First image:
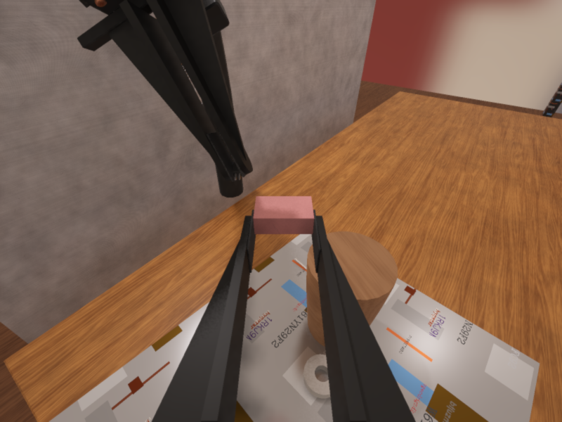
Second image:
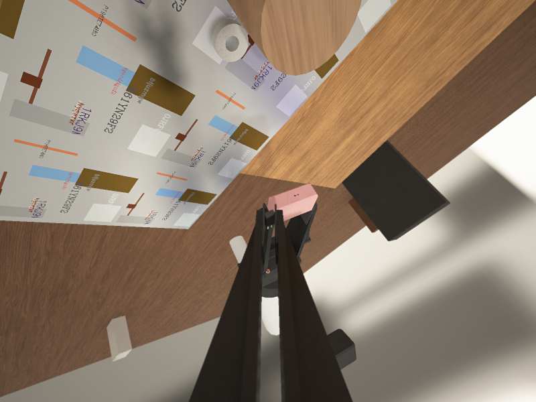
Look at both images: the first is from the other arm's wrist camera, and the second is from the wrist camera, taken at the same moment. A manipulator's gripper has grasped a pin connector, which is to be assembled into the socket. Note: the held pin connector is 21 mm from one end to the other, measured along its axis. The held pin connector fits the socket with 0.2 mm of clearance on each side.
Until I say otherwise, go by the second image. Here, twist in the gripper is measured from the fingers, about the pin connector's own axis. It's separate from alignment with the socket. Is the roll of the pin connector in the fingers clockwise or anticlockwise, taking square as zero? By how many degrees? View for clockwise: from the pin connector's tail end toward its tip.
Can't tell exactly from this view: probably between 10° clockwise and 39° anticlockwise. A closer look or another angle would help.
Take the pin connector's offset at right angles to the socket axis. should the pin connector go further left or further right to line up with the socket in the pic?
further right
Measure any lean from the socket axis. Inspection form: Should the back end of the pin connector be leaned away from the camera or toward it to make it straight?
The back end should be leaned 4° away from the camera.
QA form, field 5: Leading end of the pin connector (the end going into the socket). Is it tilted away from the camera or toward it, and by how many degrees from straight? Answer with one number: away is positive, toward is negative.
4°
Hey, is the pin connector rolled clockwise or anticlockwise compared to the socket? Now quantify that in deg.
Can't tell exactly from this view: somewhere between 14° clockwise and 35° anticlockwise. A closer look or another angle would help.
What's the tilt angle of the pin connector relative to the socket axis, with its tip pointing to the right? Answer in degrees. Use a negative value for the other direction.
4
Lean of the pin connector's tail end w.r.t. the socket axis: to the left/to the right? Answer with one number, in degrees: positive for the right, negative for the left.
-4
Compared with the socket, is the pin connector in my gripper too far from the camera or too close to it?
It's too close to the camera.
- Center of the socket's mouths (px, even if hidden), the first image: (286, 203)
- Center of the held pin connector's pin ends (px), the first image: (237, 179)
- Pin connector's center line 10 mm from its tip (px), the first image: (238, 171)
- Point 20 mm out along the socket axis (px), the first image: (286, 185)
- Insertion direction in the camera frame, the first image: [0.00, 0.65, -0.76]
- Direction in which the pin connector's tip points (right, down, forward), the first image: [0.10, 0.65, -0.76]
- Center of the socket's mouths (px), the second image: (296, 194)
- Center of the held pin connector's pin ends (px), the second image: (269, 227)
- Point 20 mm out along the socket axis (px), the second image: (301, 178)
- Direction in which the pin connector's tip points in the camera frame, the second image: [0.00, 0.48, 0.88]
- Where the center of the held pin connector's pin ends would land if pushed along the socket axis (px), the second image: (269, 228)
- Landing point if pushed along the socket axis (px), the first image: (237, 181)
